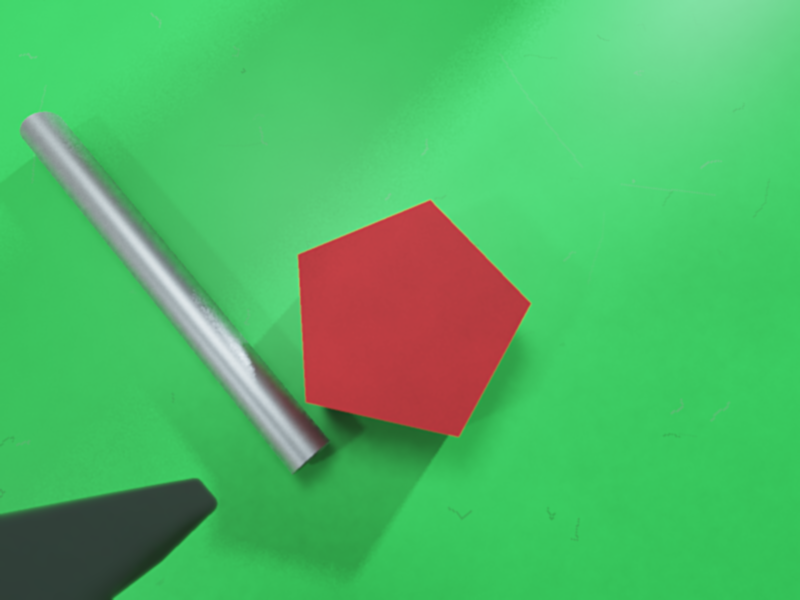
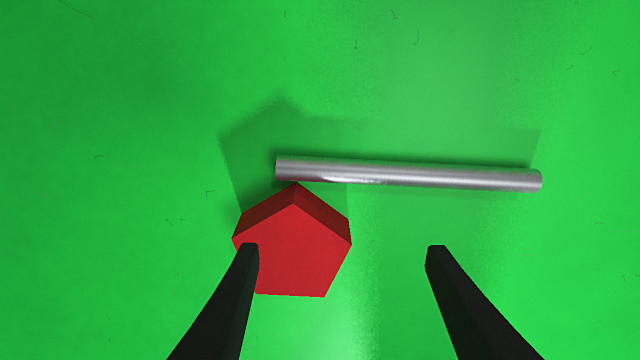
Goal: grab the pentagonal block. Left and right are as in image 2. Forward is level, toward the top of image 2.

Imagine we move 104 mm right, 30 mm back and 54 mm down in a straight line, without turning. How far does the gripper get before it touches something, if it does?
All the way
